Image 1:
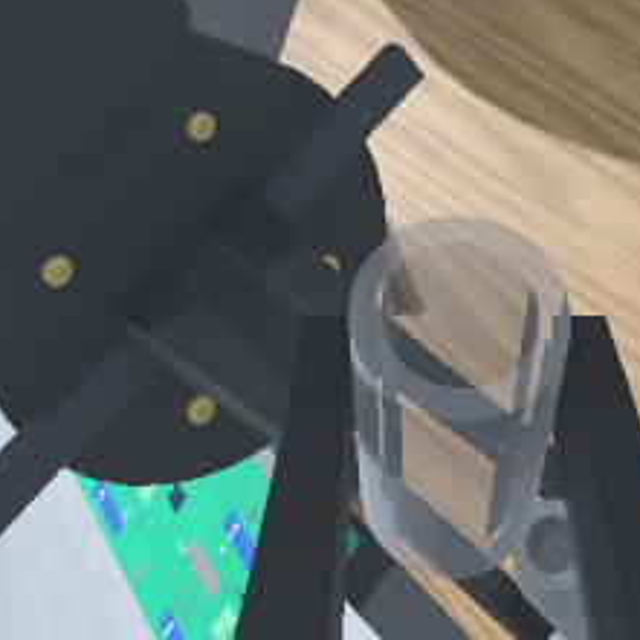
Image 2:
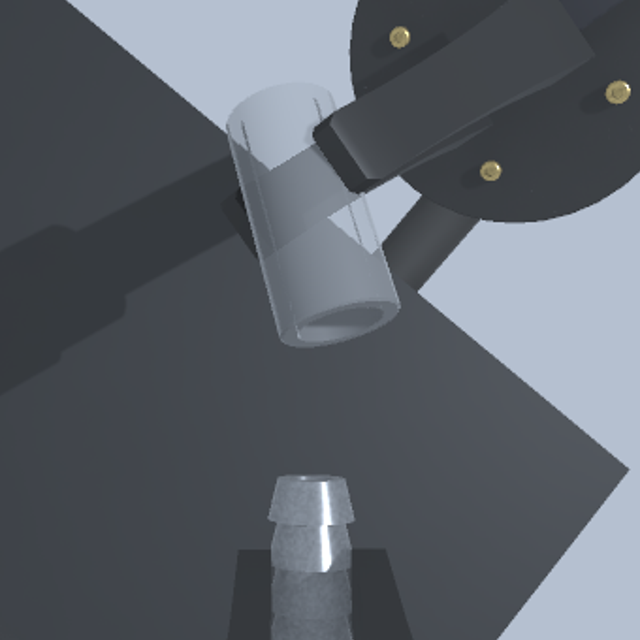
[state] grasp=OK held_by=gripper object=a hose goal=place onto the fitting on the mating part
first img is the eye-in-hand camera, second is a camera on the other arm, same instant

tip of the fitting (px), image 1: (552, 543)
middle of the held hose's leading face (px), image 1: (447, 485)
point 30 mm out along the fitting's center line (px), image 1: (463, 430)
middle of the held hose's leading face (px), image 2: (340, 325)
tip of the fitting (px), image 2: (311, 478)
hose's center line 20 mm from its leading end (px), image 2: (300, 187)
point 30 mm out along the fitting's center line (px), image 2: (312, 244)
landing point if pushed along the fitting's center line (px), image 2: (341, 481)
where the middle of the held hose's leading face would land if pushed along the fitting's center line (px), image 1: (505, 550)

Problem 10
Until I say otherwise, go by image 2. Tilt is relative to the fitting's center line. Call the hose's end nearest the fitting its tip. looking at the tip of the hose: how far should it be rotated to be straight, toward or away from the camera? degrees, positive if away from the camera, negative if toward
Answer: +12°

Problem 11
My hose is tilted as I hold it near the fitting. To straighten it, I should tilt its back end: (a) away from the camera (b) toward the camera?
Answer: b

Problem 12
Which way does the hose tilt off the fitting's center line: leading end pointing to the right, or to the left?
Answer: right

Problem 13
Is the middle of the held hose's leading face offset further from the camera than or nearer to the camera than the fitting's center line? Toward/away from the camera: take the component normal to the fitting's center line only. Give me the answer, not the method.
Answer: nearer

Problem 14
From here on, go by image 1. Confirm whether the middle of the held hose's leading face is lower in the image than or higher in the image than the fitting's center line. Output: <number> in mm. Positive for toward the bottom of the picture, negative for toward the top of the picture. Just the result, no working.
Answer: 0.1

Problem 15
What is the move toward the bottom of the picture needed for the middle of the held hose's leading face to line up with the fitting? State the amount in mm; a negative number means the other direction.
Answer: -0.1

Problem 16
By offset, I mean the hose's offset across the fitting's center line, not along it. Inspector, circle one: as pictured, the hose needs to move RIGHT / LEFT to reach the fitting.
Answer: Right

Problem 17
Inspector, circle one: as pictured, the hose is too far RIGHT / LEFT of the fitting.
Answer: Left
